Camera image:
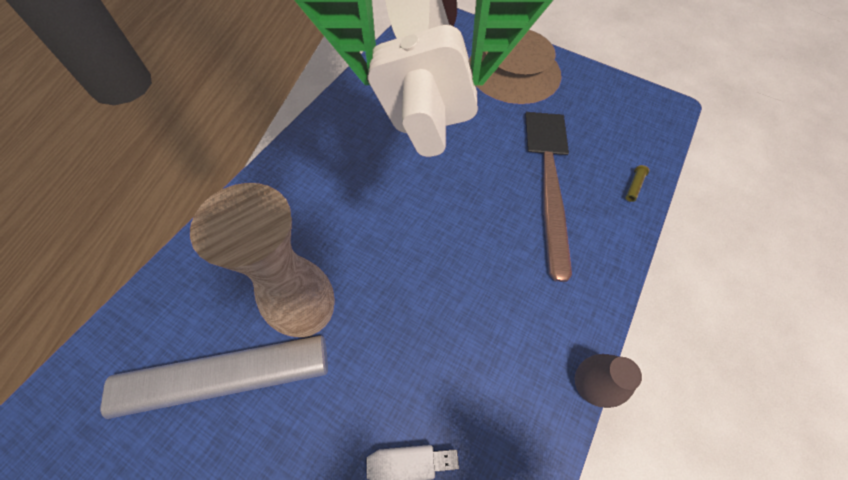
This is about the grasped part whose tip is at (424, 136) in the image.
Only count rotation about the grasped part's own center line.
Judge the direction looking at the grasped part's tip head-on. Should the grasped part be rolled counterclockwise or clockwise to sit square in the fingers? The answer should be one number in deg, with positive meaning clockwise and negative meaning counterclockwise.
19
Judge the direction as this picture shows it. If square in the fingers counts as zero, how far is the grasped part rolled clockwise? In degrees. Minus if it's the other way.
-19
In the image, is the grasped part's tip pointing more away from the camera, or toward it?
Toward
